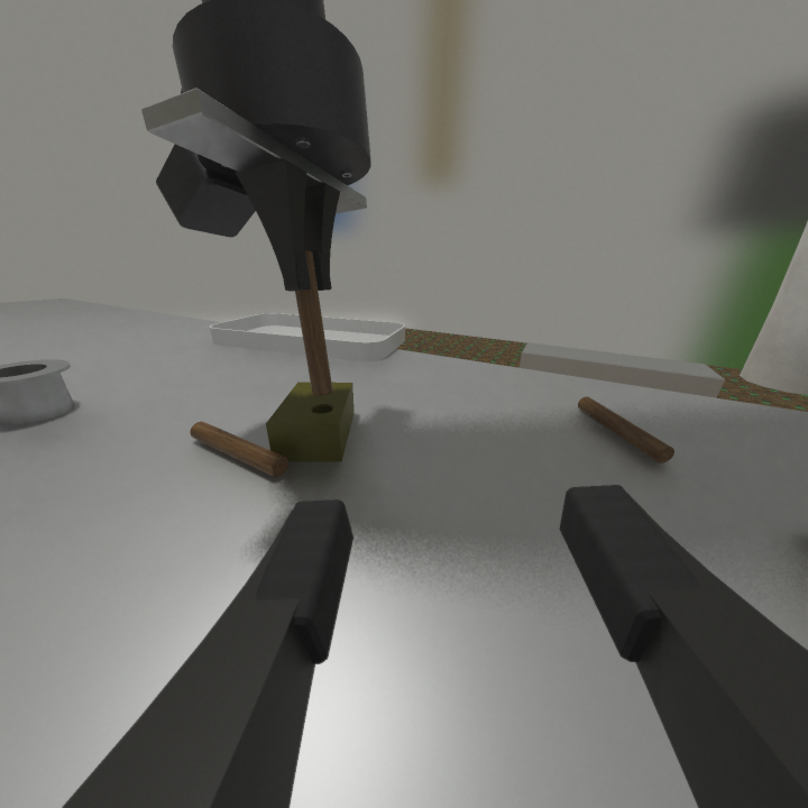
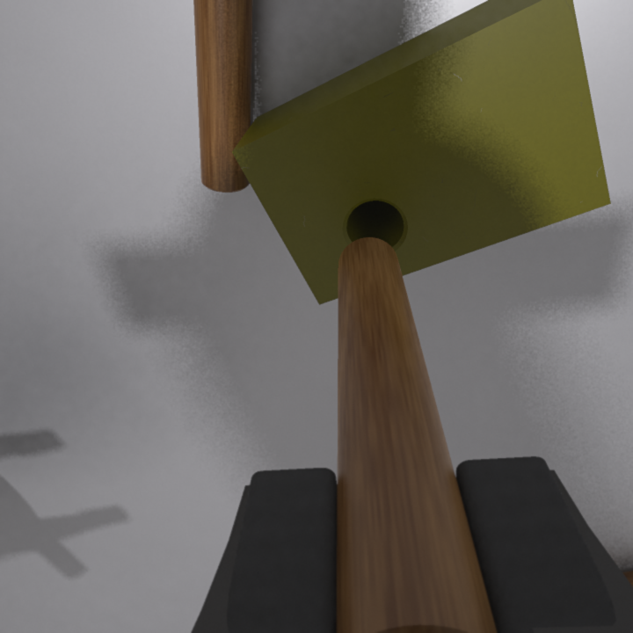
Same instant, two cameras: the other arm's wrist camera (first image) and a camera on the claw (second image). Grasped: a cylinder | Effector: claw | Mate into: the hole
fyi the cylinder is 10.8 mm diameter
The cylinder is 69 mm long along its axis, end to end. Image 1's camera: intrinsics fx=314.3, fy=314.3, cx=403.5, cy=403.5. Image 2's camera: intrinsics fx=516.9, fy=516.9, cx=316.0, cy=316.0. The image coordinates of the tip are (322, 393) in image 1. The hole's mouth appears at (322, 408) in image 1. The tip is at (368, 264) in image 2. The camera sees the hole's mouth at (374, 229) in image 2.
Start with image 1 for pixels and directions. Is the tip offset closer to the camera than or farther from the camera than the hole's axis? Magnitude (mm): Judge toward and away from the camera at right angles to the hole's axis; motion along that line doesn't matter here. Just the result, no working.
Closer, 2.1 mm

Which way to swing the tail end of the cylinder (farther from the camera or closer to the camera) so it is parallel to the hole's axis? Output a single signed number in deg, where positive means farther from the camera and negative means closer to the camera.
-8
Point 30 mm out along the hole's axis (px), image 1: (317, 356)
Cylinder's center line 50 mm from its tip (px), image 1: (307, 294)
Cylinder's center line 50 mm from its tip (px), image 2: (393, 466)
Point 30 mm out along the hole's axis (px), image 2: (372, 320)
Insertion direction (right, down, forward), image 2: [0.10, -0.58, 0.80]
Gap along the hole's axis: 10.1 mm
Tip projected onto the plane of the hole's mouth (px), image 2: (369, 238)
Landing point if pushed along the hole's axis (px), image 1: (324, 410)
